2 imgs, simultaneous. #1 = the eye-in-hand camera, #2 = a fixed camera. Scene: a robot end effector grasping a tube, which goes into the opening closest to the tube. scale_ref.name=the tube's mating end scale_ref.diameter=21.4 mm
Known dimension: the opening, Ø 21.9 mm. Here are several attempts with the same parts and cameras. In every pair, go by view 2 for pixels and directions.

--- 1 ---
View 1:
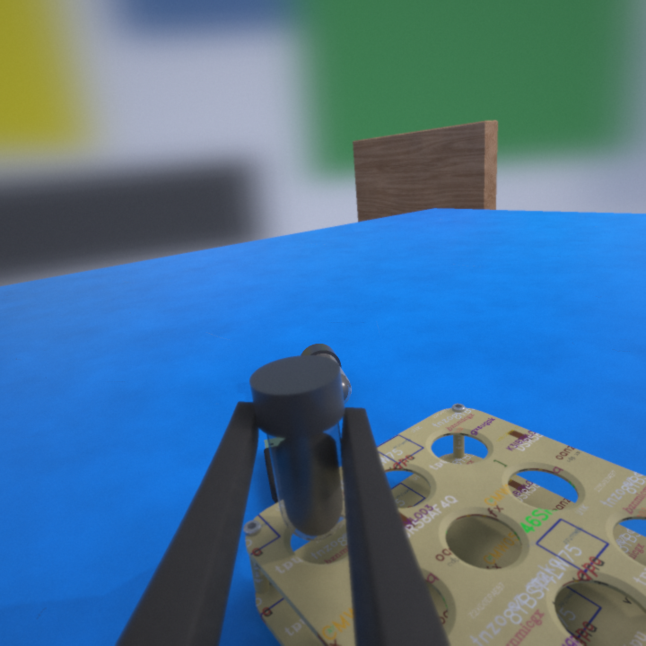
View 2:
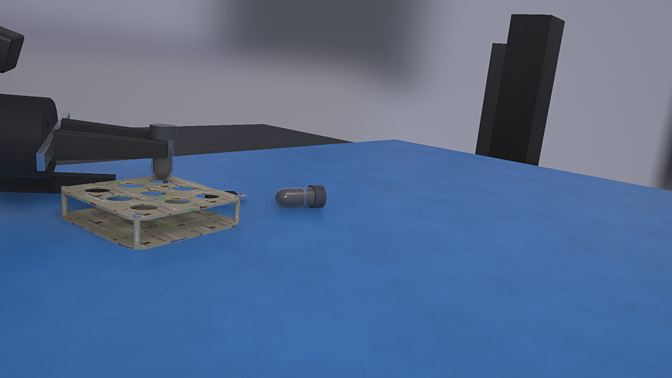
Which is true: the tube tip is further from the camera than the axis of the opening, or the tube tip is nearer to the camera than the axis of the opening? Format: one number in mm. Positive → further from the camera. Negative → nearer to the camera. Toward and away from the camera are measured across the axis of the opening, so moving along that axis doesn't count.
+1.8
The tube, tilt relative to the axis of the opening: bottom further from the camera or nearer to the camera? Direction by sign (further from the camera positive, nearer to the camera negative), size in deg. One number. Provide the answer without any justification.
-2
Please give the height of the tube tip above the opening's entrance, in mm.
1.1 mm

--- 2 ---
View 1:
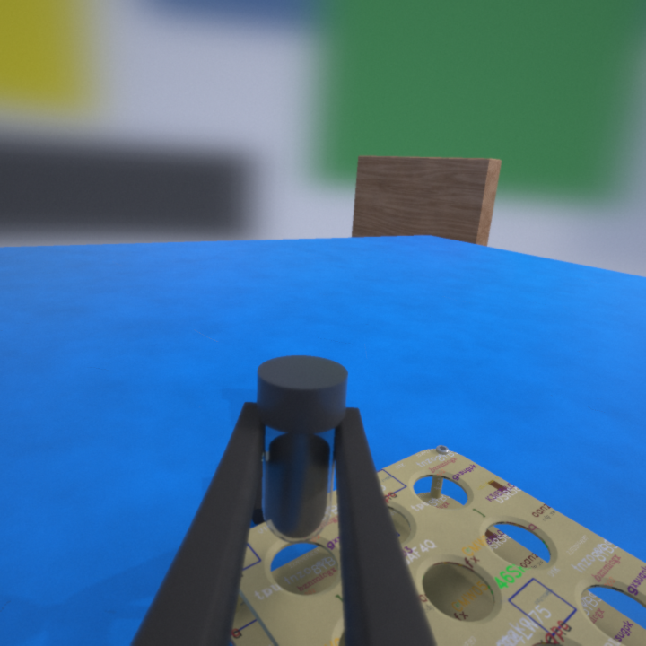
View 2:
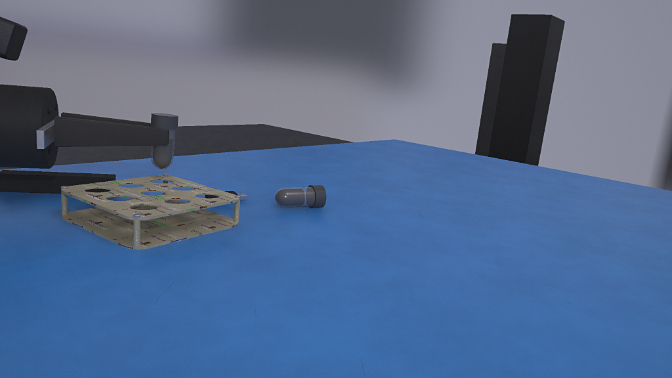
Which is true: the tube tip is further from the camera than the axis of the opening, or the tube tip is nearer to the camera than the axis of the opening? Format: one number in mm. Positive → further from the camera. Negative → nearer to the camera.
+3.4
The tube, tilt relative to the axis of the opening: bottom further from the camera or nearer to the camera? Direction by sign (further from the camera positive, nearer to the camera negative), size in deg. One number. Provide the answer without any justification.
-1
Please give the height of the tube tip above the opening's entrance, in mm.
11.4 mm
